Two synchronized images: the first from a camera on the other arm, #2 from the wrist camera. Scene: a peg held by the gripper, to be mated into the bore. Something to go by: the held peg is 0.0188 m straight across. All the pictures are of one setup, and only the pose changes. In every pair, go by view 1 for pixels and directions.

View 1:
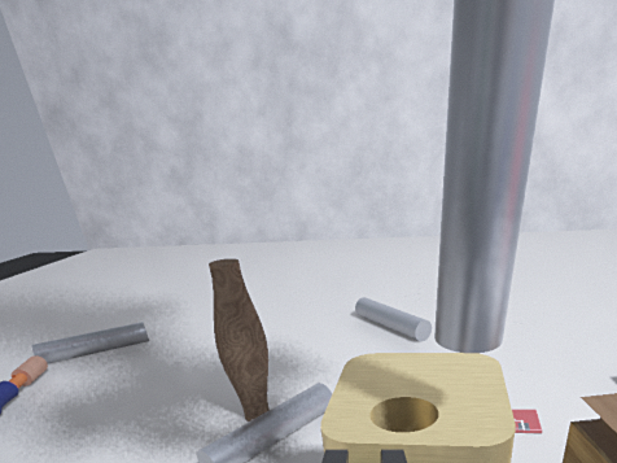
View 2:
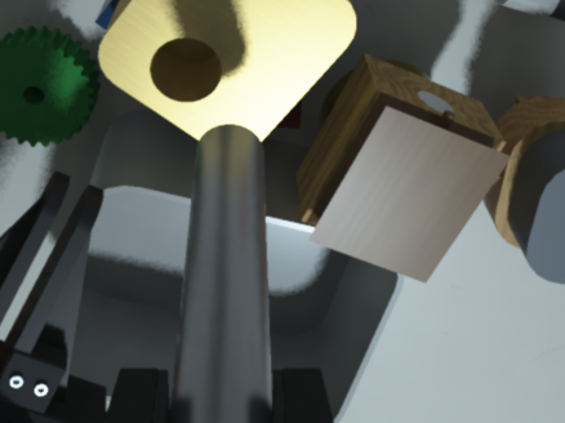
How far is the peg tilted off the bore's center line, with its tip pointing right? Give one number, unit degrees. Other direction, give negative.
-2
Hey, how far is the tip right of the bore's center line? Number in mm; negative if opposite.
+19
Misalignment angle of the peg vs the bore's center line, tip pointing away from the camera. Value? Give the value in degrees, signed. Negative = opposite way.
+3
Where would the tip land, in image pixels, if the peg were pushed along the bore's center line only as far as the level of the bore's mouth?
(463, 417)

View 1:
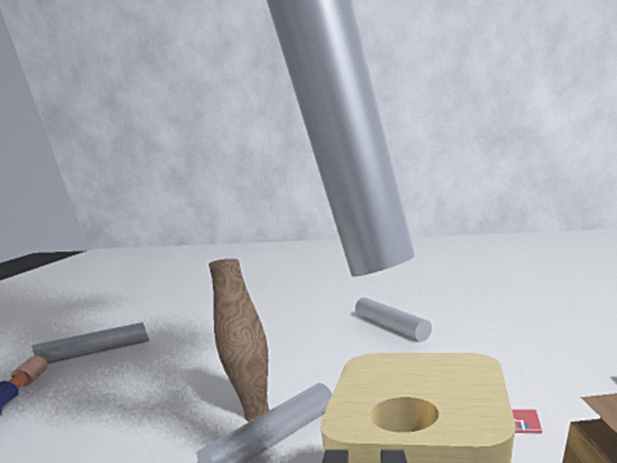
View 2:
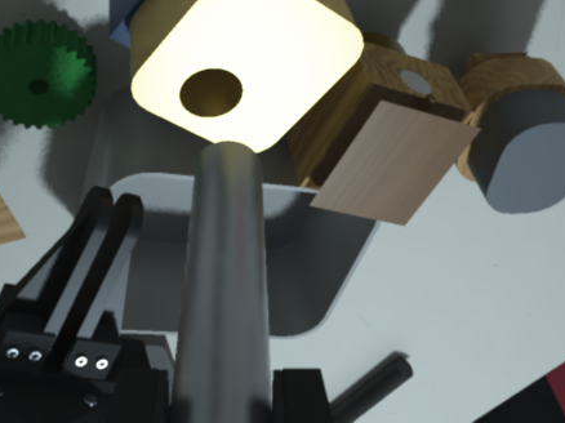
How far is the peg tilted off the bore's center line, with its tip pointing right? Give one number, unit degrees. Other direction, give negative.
+14
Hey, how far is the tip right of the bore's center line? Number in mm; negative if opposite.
-5
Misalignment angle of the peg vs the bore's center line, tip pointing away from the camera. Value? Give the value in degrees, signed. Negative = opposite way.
-6
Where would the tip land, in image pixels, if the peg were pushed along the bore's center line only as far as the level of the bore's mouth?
(388, 402)

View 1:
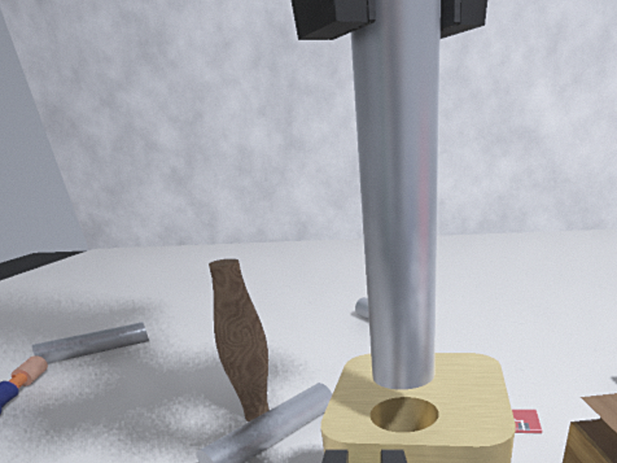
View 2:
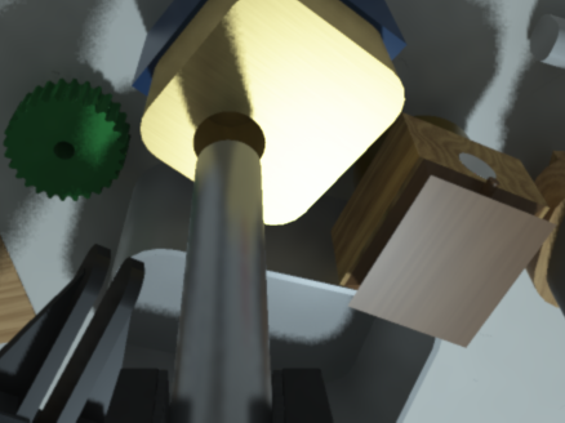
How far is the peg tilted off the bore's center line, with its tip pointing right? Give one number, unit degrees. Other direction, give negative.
0
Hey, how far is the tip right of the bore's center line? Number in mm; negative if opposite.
0
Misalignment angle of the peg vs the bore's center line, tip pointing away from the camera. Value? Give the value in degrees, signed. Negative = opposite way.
0
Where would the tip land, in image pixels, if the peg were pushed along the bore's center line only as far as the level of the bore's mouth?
(404, 413)

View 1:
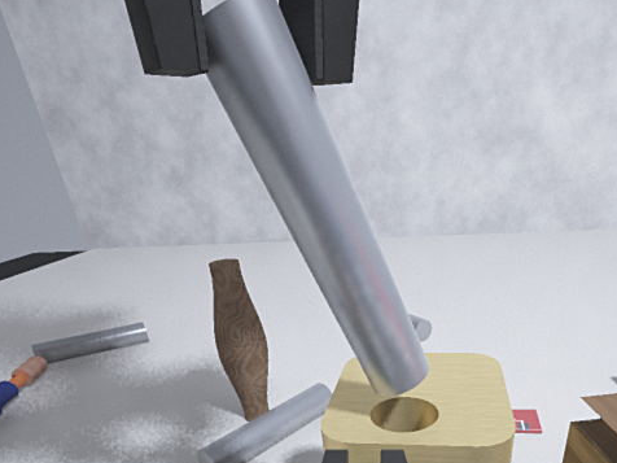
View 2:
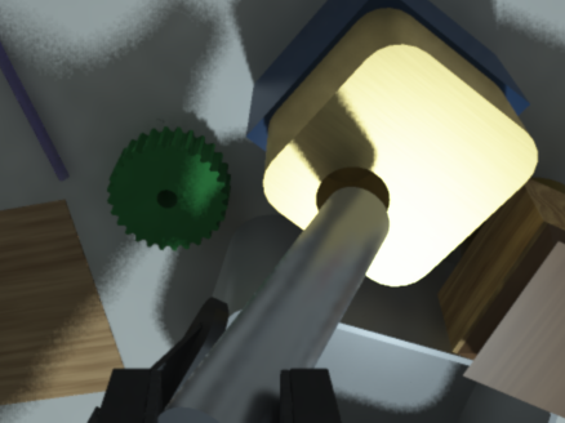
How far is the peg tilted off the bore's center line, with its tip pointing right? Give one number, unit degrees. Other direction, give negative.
+20
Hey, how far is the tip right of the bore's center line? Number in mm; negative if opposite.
-1
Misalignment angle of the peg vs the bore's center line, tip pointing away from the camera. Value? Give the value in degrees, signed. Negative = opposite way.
+8
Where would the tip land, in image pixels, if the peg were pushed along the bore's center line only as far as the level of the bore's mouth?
(401, 411)

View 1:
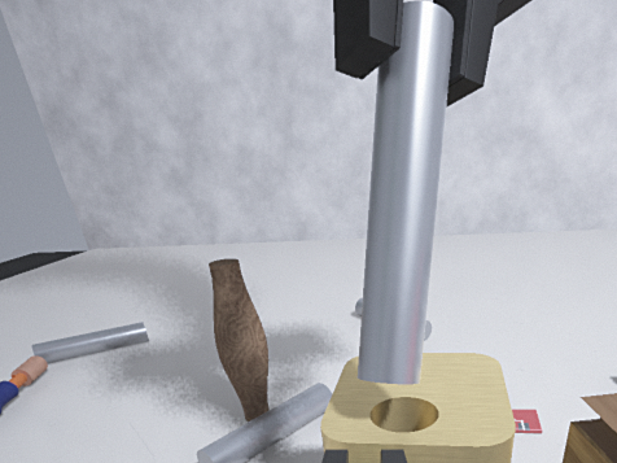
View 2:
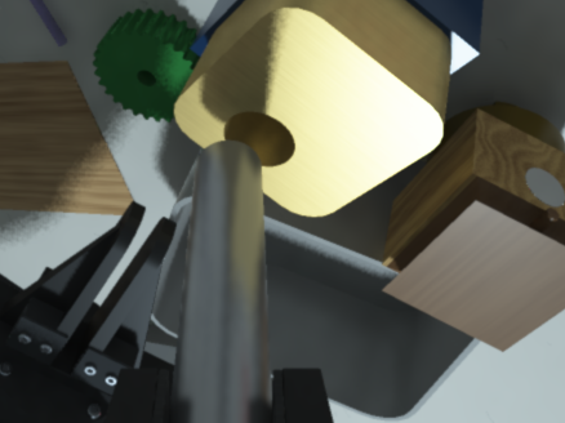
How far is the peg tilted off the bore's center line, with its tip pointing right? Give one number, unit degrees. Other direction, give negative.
-7
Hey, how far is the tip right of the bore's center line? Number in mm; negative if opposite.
-4
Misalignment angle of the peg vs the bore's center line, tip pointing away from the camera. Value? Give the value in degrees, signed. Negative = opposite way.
-21
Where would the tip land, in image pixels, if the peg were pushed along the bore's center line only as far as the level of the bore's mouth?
(390, 418)

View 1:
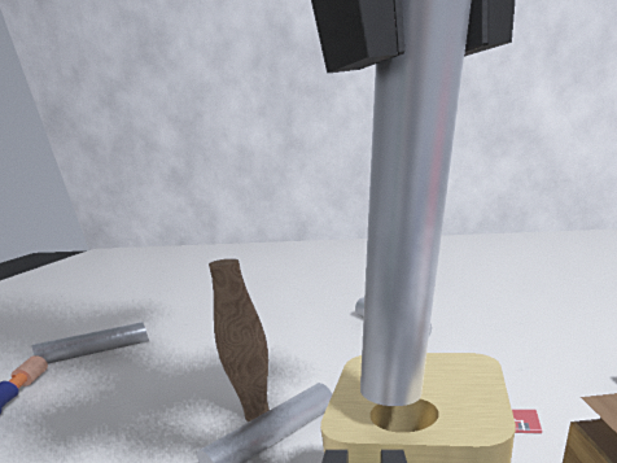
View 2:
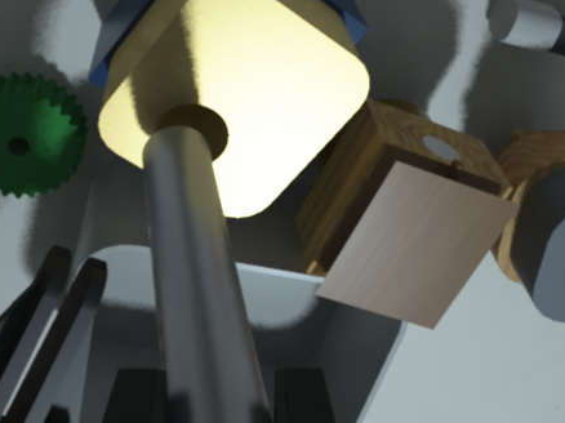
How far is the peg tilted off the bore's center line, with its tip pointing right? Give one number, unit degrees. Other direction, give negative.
-6
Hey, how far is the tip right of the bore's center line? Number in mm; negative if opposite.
-4
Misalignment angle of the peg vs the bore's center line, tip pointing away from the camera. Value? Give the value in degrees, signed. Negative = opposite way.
-1
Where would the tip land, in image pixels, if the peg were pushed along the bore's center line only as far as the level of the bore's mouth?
(391, 417)
